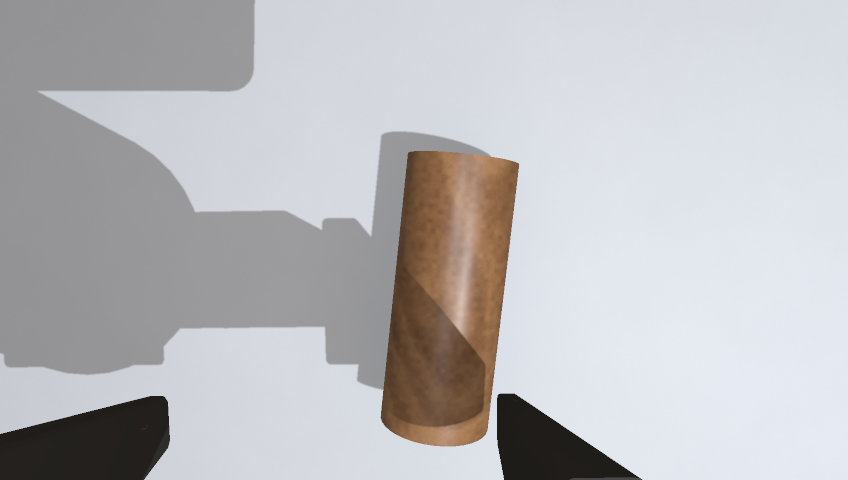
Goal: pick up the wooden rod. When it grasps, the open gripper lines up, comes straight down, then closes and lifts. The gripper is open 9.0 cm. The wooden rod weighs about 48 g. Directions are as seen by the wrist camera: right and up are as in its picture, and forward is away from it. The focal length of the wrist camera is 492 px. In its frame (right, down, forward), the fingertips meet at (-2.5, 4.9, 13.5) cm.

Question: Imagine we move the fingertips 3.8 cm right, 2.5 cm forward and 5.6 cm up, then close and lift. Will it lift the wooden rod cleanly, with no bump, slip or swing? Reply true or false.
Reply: true
